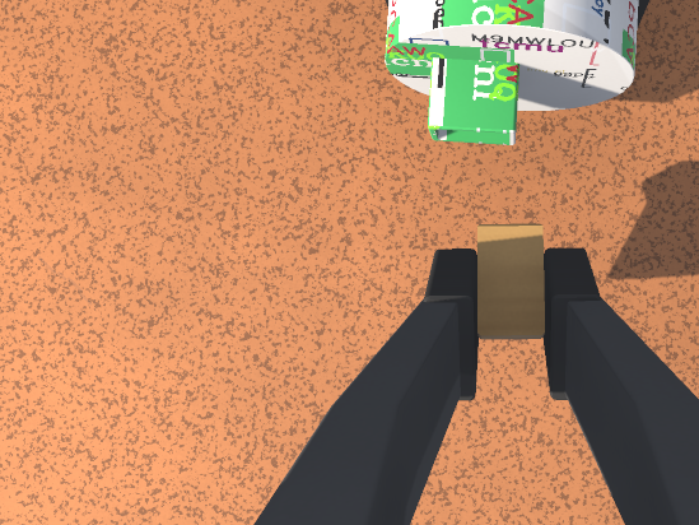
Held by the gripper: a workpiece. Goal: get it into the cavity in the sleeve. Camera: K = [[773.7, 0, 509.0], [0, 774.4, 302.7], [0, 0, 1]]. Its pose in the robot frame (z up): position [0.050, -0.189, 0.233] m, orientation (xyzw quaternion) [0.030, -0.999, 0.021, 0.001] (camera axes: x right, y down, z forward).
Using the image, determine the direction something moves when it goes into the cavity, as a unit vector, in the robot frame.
[0.00, -1.00, 0.00]
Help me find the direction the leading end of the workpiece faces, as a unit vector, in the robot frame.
[0.07, -0.99, -0.15]
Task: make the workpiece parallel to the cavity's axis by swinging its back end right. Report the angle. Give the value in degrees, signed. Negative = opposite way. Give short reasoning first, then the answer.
Leading end at (509, 227)
20 mm back along its center line: (511, 315)
If it were straight, that would be at (504, 316)
The difference has a component of 5.8 px right
At about 4.52 px/mm, that's 5.8 / 4.52 = 1.3 mm
Its back end leans asin(1.3 / 20) = 4° that way, so its leading end points left
Answer: -4
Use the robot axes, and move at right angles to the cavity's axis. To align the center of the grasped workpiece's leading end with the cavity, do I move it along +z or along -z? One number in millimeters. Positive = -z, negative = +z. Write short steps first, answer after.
Move right ≈ -9.6 mm, along [-1.00, 0.00, -0.03]
Move to the far side ≈ -0.8 mm, along [0.03, 0.00, -1.00]
z: -9.6 × -0.03 + -0.8 × -1.0 = 1.1 mm
Answer: -1.1
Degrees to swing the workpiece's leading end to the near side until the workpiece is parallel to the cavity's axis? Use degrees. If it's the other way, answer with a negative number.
9
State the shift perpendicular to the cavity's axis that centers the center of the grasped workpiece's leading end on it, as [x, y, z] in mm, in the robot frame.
[9.6, 0.0, 1.1]
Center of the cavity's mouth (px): (472, 136)
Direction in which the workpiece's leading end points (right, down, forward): [-0.01, -0.98, 0.19]
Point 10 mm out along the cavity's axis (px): (469, 181)
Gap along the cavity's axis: 19.8 mm
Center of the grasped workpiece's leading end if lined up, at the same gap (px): (467, 224)
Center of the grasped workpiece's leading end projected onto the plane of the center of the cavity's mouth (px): (515, 140)
